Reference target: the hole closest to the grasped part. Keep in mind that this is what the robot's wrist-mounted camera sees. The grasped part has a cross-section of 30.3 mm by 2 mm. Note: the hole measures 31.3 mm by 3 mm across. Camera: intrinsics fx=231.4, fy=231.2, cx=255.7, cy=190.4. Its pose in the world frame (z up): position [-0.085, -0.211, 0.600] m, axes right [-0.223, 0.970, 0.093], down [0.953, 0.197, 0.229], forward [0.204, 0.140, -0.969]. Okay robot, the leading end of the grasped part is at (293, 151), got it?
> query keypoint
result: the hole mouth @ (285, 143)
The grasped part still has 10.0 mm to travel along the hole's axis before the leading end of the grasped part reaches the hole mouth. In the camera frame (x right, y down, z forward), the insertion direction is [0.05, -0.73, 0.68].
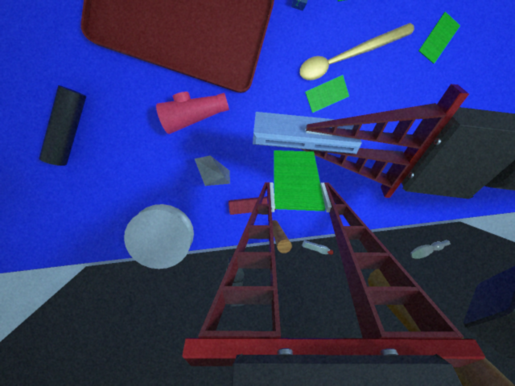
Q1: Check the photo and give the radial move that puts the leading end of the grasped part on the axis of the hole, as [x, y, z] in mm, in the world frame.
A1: [0.7, -6.2, -0.5]
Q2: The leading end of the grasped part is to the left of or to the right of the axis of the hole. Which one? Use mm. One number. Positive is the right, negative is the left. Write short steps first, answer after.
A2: Tip at (293, 151), hole at (285, 143)
Gap along the axis ≈ 10.0 mm
Pushed straight in, it lands at (292, 144)
Its miss has a component of 7.7 px to the right
Scale that way ≈ 1.27 px/mm
Offset = 7.7 / 1.27 = 6.1 mm
=> 6.1
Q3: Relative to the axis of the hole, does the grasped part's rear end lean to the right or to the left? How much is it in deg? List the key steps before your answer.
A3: Tip at (293, 151)
50 mm back along its center line: (298, 200)
If it were straight, that would be at (298, 201)
The difference has a component of 0.3 px to the right
At about 1.64 px/mm, that's 0.3 / 1.64 = 0.2 mm
Its rear end leans asin(0.2 / 50) = 0° that way
=> 0°
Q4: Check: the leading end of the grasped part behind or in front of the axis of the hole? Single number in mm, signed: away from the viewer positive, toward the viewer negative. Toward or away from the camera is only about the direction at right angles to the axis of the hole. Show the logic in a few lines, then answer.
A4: Tip at (293, 151), hole at (285, 143)
Gap along the axis ≈ 10.0 mm
Pushed straight in, it lands at (292, 144)
Its miss has a component of 1.7 px away from the viewer
Scale that way ≈ 1.04 px/mm
Offset = 1.7 / 1.04 = 1.6 mm
=> 1.6
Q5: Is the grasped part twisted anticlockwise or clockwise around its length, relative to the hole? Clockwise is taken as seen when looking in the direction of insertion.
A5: Anticlockwise
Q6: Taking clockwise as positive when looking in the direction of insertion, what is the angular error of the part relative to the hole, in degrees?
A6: -4°
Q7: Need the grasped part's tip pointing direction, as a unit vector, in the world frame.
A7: [-0.55, 0.00, -0.83]
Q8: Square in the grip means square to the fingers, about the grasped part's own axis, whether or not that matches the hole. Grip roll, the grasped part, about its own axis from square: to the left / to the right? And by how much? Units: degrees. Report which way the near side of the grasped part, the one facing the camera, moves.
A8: 0°
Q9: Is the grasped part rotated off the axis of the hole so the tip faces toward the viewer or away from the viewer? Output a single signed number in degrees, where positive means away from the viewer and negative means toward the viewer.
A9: 1
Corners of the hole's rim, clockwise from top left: (265, 139), (305, 143), (304, 146), (265, 142)
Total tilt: 1°
